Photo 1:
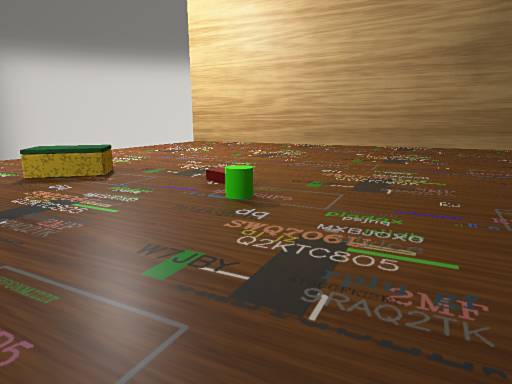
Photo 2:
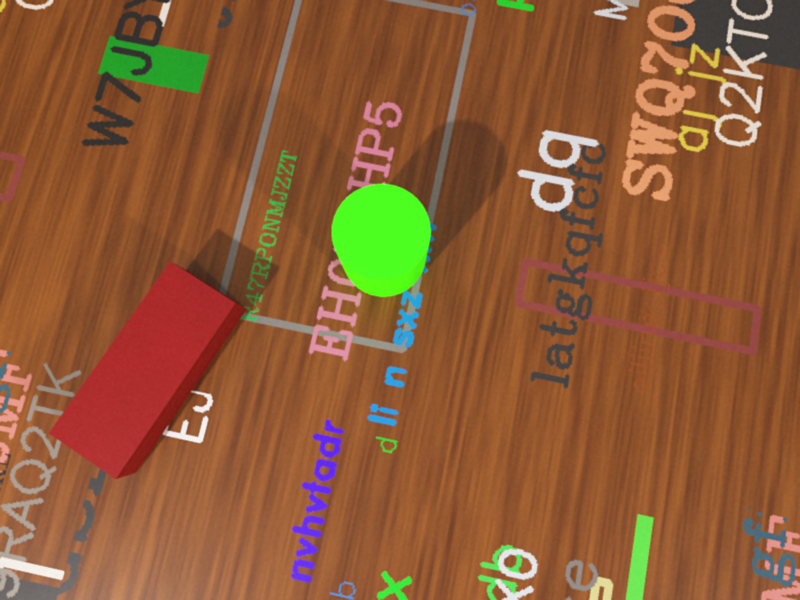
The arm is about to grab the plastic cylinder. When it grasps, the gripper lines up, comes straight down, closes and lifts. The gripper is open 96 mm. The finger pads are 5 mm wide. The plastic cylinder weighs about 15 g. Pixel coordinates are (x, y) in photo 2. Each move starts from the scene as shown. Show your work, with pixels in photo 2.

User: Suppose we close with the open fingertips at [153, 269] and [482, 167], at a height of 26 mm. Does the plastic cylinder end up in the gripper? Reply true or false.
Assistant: Way in: clear.
The fingers overlap it by 2 mm from their tips.
They only catch its edge, so the first finger pushes it aside.
Answer: false

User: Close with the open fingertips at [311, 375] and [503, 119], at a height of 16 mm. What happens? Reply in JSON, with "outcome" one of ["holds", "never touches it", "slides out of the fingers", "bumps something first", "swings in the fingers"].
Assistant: Way in: clear.
The fingers overlap it by 12 mm from their tips.
Width at the pads: 26 mm
Once gripped, the pads press on it about 15° from head-on.
Weight: about 15 g
Center of mass: [382, 244], 7 mm horizontally from the middle of where it's gripped
The pads can hold that.
Answer: {"outcome": "holds"}

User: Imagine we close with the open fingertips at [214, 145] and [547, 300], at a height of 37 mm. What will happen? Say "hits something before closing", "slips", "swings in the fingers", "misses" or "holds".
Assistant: Way in: clear.
Between the pads: nothing. They close 9 mm short of it.
Answer: misses

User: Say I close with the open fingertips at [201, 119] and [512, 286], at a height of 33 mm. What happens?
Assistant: Way in: clear.
Between the pads: nothing. They close 5 mm short of it.
Answer: The fingers miss it, and close on air.
